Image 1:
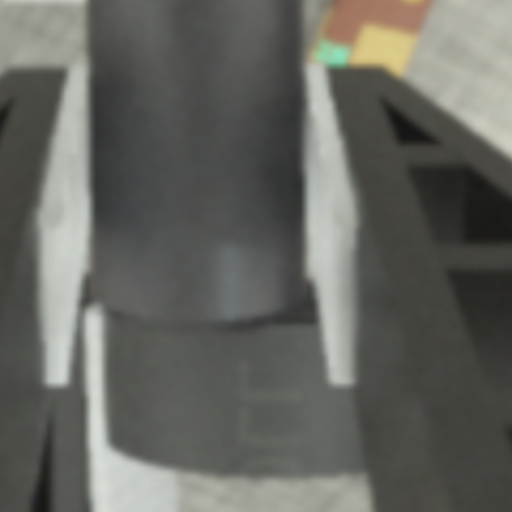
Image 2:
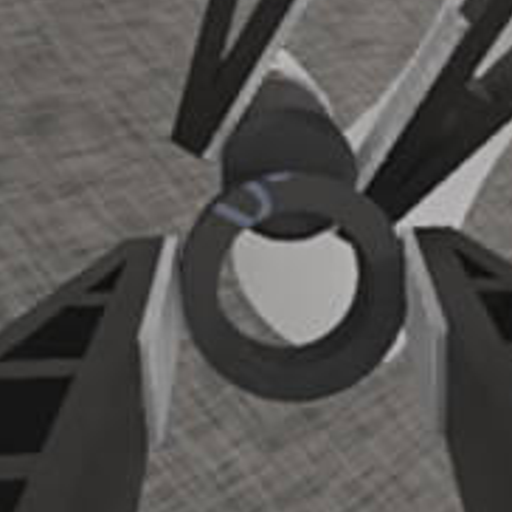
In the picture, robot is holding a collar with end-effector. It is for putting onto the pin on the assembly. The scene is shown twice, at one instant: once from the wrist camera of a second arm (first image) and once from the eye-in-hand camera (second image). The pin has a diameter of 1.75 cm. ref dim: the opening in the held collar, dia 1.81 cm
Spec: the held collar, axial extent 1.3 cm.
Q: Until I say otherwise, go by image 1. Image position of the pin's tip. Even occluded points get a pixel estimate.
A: (198, 310)
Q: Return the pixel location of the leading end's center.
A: (263, 296)
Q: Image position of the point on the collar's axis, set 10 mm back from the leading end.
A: (261, 412)
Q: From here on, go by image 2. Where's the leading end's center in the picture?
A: (285, 274)
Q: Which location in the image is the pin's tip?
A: (289, 177)
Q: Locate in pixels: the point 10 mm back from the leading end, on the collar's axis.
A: (294, 285)
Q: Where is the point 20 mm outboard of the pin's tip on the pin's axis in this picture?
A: (299, 207)
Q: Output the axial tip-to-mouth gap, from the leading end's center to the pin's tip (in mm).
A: 1.8 mm
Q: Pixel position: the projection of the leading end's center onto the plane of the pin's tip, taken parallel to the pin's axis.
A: (285, 271)
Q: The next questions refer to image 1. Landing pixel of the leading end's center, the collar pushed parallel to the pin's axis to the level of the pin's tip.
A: (263, 275)
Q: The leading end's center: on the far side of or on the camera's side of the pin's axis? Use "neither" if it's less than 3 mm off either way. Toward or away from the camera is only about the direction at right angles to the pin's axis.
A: Far side
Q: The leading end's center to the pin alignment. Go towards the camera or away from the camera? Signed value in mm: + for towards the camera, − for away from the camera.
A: 10.8
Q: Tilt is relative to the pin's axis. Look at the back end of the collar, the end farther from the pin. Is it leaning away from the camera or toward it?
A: Toward it
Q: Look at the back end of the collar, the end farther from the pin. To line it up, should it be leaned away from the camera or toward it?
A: Away
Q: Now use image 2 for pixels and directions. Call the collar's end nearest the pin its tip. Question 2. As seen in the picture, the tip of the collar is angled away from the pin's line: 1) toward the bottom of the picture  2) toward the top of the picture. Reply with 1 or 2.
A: 1
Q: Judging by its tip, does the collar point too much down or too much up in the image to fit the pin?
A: down
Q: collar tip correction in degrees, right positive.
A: 3
